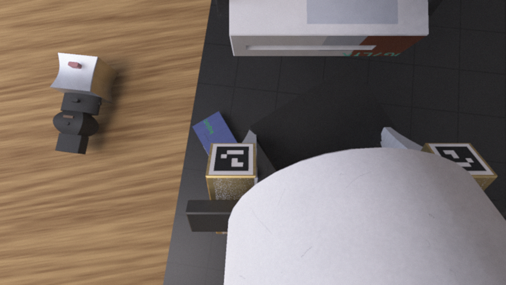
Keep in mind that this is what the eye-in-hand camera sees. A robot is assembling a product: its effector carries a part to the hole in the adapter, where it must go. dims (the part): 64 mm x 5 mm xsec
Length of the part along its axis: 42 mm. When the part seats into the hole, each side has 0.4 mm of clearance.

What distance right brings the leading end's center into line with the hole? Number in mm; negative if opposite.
4
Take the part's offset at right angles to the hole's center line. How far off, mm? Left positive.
4 mm
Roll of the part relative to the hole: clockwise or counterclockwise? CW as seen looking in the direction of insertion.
clockwise
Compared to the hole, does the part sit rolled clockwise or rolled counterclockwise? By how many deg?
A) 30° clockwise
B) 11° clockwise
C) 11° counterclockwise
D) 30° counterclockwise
B
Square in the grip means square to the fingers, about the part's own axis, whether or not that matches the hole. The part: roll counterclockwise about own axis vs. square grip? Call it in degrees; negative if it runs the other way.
-11
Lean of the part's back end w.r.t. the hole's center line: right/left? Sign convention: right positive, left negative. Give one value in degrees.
32
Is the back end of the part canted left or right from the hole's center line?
right
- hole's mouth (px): [310, 47]
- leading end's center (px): [301, 94]
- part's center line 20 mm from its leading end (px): [323, 127]
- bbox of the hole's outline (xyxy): [245, 45, 376, 49]
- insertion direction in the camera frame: [0.00, -1.00, 0.03]
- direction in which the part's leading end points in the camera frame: [-0.55, -0.84, 0.03]
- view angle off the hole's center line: 69°
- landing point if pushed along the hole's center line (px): [301, 47]
